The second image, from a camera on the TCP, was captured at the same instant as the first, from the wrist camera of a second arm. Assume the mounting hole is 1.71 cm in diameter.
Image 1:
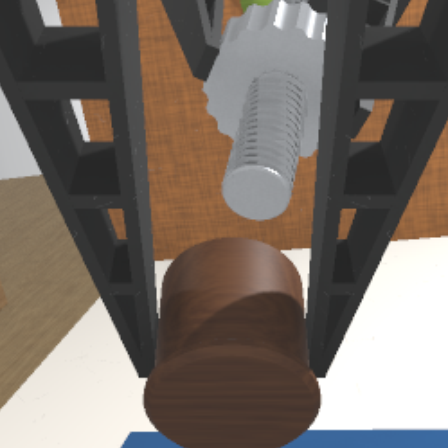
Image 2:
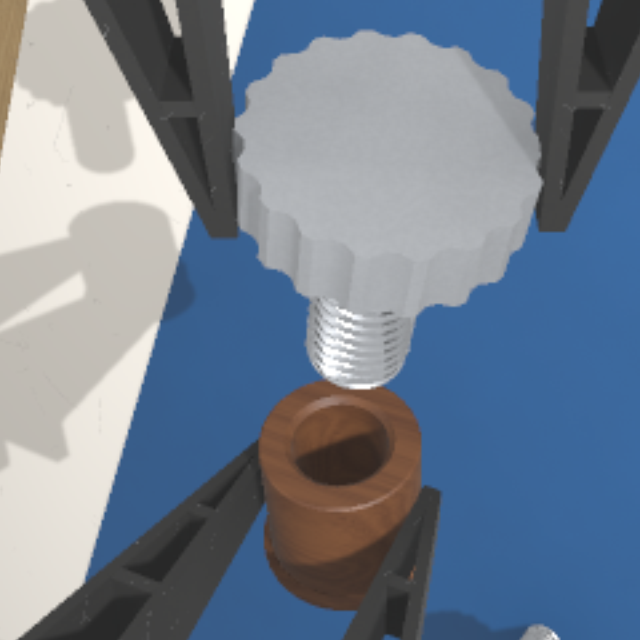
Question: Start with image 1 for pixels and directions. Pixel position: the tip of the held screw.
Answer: (255, 195)
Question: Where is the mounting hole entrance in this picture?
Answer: (232, 291)
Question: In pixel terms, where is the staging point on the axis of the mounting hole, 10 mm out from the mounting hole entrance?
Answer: (232, 258)
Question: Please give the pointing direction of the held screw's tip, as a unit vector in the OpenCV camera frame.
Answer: [-0.17, 0.80, -0.57]
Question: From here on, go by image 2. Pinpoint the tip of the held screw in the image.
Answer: (356, 347)
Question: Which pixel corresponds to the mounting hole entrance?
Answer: (339, 439)
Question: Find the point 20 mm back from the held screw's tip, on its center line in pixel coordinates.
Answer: (369, 270)
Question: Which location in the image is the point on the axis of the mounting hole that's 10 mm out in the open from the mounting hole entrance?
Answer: (337, 403)
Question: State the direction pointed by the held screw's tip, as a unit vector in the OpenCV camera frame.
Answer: [-0.10, 0.65, 0.75]
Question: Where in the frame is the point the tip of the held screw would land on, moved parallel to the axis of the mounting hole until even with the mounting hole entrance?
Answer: (362, 459)
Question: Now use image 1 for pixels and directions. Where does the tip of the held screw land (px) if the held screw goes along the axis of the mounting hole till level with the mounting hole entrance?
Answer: (258, 282)
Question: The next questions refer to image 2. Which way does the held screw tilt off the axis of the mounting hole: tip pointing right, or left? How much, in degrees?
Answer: 7° left
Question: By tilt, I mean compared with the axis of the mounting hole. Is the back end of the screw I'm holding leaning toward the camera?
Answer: Yes.
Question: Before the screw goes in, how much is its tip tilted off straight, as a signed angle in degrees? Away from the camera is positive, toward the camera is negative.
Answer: +9°
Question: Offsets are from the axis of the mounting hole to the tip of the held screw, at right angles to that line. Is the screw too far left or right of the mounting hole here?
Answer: right
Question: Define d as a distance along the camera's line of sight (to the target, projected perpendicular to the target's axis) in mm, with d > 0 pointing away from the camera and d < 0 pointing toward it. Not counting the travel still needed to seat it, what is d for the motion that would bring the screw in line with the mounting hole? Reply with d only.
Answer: 4.4
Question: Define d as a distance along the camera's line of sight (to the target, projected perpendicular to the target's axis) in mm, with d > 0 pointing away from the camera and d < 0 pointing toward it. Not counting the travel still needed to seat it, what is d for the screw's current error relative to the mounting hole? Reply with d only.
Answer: -4.4
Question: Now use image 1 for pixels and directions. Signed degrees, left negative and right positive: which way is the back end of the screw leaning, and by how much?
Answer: +10°
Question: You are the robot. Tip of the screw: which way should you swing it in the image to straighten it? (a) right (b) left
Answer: a
